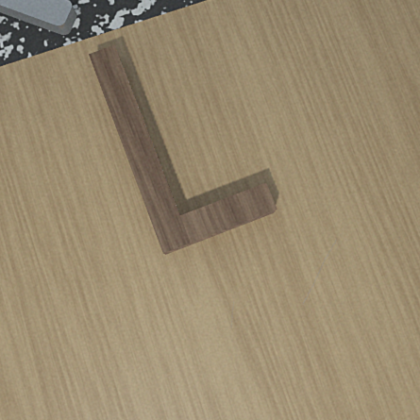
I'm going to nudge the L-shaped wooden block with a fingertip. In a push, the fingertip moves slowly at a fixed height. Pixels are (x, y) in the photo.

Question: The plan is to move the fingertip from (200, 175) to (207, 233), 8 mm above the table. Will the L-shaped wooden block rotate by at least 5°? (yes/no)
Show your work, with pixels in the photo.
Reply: In the photo, it goes mostly down.
The center of mass is at (165, 168).
The push's line passes right of the center of mass.
Pushing down, right of the center of mass, turns it clockwise.
Answer: yes
